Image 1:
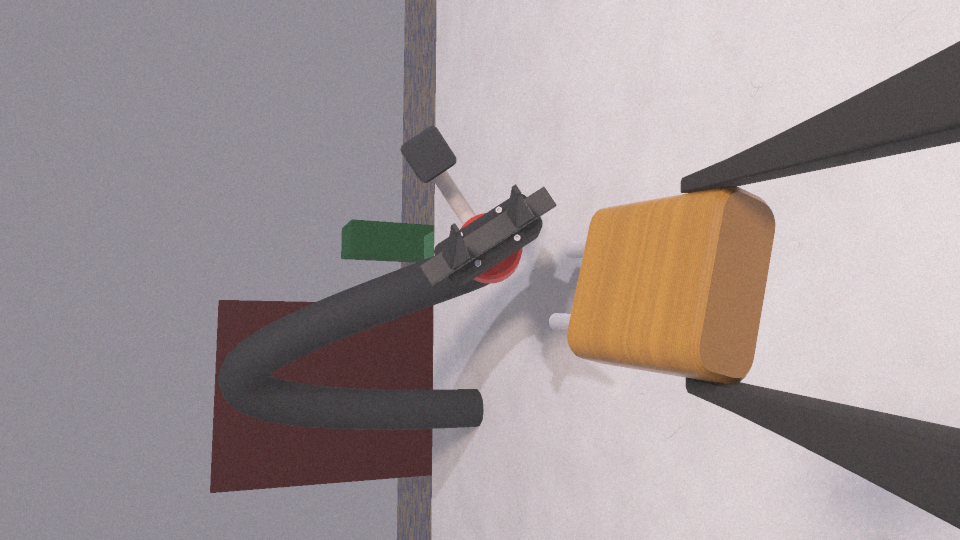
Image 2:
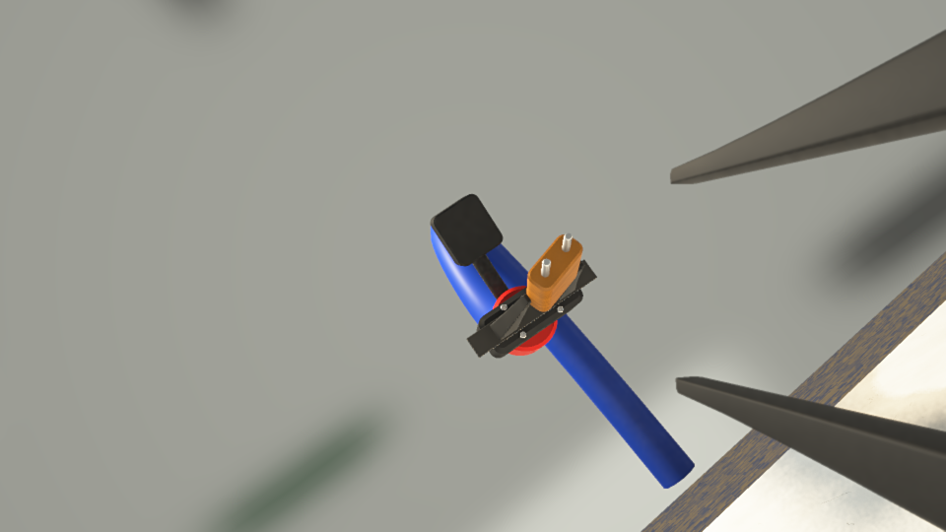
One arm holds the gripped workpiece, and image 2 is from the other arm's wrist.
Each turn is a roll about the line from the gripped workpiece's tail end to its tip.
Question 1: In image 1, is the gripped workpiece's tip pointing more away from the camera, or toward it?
away
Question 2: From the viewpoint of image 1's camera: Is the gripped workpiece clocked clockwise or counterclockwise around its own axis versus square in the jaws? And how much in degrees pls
16 degrees clockwise
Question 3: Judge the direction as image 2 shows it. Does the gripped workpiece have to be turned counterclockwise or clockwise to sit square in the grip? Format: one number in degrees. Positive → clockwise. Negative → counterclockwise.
16
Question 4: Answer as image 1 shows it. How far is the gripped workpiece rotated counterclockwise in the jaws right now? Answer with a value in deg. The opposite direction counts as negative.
-16
